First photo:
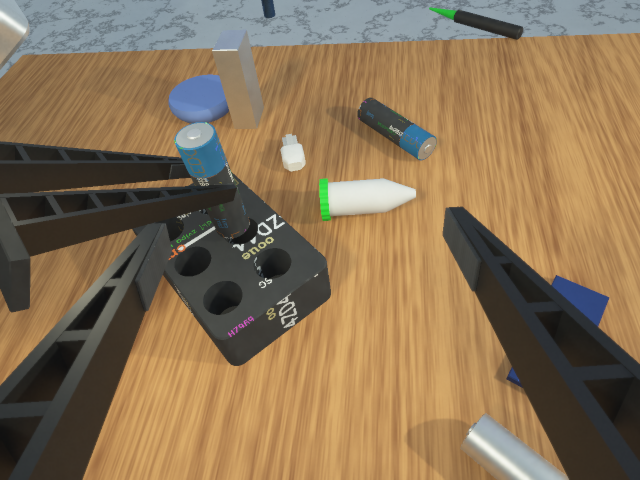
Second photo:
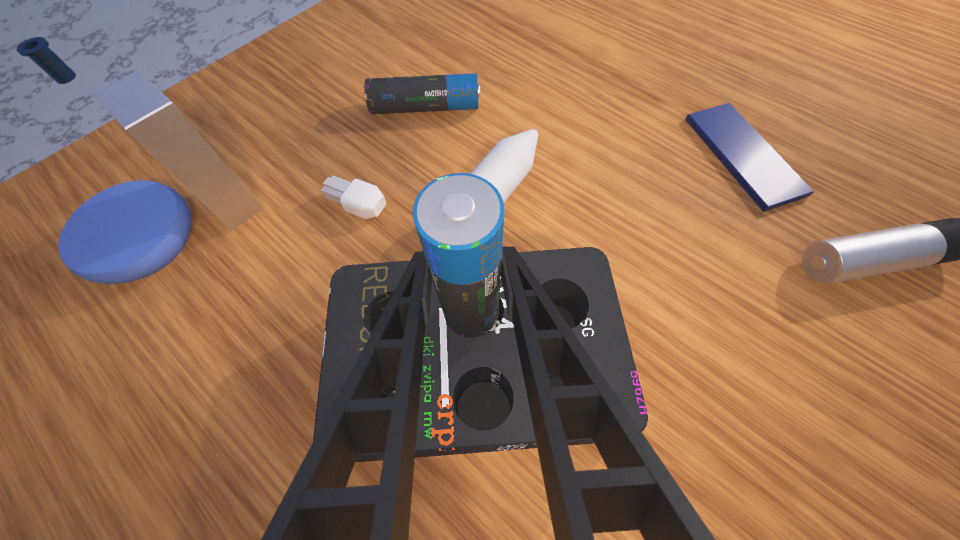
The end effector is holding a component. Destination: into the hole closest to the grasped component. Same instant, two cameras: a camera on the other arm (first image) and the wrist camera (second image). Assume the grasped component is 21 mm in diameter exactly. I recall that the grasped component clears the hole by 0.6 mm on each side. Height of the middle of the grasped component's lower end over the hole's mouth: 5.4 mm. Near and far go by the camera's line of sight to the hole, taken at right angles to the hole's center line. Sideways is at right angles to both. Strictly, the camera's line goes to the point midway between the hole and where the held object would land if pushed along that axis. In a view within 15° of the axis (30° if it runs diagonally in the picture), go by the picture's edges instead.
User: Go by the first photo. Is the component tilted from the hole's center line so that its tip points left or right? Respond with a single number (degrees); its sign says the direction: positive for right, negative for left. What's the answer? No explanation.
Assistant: 2
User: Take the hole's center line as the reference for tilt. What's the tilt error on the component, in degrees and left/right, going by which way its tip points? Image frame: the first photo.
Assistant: 2° right
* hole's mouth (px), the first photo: (240, 230)
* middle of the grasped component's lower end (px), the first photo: (233, 225)
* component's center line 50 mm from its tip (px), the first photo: (207, 165)
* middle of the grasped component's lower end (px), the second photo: (471, 311)
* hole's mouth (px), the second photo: (476, 309)
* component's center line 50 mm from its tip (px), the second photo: (463, 250)
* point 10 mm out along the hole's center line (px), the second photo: (475, 299)
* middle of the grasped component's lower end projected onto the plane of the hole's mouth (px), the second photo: (471, 316)
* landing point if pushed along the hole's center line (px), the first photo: (235, 231)
